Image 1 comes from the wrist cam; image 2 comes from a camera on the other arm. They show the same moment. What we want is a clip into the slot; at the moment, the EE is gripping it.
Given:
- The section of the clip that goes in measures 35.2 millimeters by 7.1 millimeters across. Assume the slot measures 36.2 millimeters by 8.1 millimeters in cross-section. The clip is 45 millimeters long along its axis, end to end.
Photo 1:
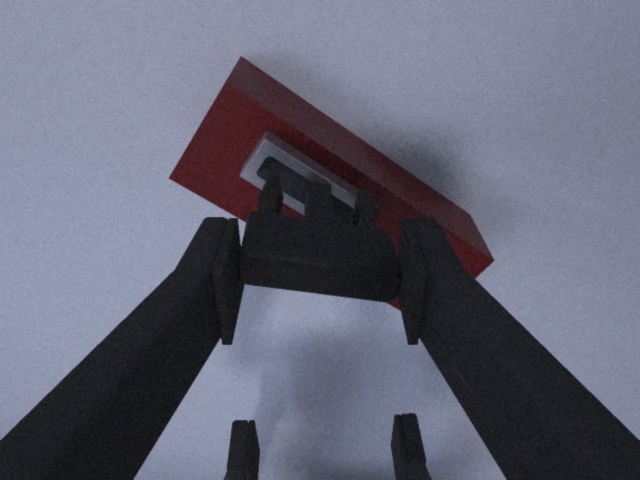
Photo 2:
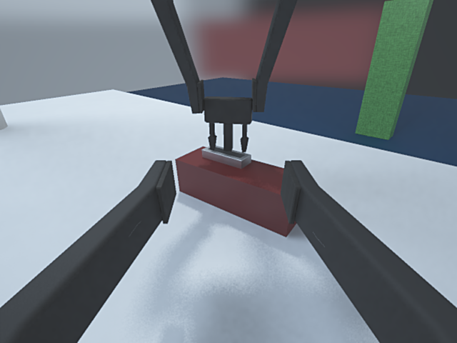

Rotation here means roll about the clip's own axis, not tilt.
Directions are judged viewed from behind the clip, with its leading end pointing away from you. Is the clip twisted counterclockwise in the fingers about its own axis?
no
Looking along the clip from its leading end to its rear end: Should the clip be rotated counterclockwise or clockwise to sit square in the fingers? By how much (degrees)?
10° clockwise
